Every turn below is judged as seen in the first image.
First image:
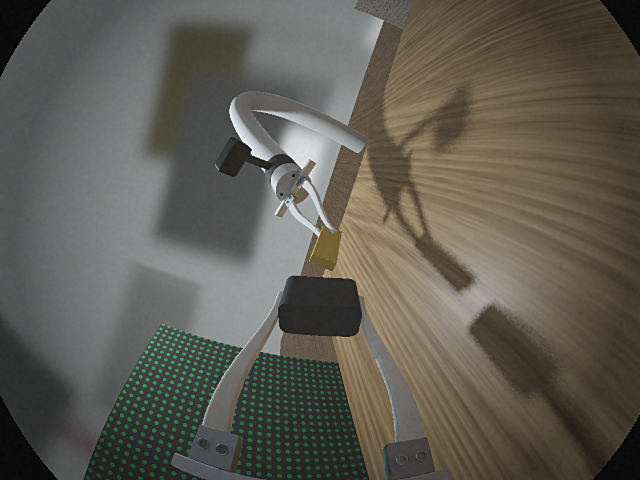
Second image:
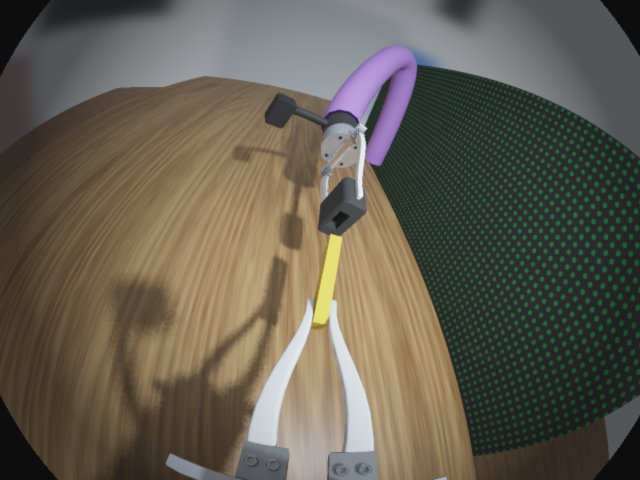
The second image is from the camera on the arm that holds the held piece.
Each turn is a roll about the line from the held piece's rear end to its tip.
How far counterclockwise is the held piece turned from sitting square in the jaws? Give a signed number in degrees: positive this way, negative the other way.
+11

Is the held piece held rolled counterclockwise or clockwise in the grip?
counterclockwise
